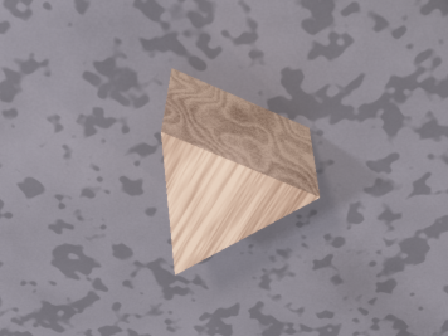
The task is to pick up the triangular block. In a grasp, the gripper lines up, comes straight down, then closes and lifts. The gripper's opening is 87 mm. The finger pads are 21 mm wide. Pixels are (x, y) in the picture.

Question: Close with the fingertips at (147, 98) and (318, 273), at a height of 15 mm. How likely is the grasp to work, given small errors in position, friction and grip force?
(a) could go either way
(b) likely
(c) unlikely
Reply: a
